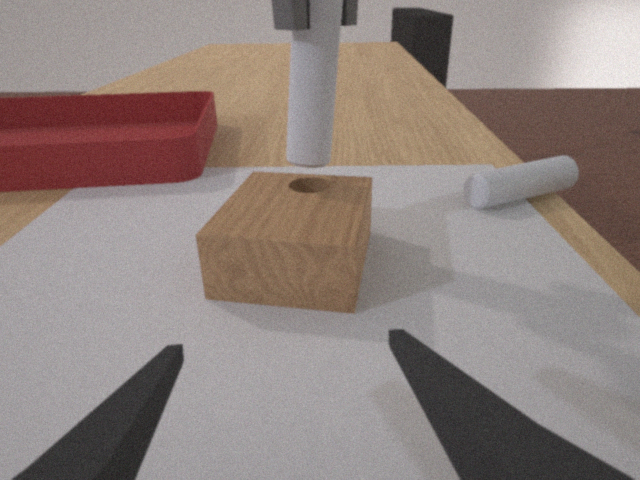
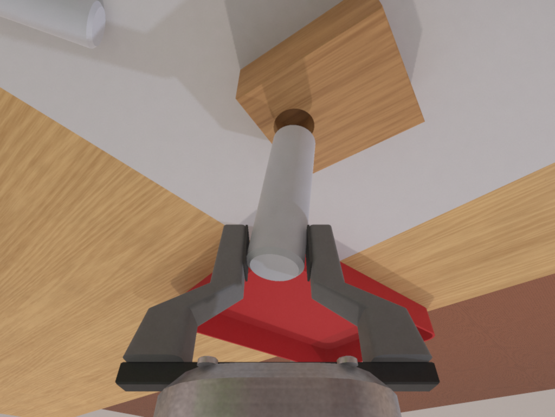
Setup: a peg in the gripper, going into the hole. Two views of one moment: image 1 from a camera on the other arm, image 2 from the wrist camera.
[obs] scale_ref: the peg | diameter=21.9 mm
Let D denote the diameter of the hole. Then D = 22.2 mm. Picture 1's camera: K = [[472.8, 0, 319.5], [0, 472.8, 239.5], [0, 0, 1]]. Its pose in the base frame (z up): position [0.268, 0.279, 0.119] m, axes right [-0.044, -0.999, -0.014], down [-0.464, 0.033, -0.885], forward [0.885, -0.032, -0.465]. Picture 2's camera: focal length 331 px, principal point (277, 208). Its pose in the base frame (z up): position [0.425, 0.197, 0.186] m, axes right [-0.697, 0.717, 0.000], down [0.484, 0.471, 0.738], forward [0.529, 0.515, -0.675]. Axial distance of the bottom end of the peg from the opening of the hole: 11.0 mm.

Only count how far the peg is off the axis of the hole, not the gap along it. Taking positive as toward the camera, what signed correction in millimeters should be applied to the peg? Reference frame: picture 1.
+0.9 mm
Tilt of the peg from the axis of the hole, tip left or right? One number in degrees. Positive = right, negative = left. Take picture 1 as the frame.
-4.8
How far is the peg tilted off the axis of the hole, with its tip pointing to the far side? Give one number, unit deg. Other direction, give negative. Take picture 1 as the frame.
-5.8
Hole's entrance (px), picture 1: (310, 184)
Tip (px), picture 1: (308, 163)
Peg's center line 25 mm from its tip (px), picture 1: (311, 111)
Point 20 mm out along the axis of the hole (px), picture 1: (309, 146)
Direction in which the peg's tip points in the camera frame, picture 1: [-0.07, 0.93, 0.37]
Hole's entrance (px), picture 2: (293, 126)
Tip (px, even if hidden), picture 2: (294, 141)
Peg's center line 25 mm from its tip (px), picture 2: (289, 173)
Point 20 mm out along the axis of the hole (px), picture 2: (295, 149)
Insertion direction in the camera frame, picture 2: [0.00, -0.74, 0.67]
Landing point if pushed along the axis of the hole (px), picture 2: (293, 128)
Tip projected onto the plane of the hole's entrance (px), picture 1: (308, 184)
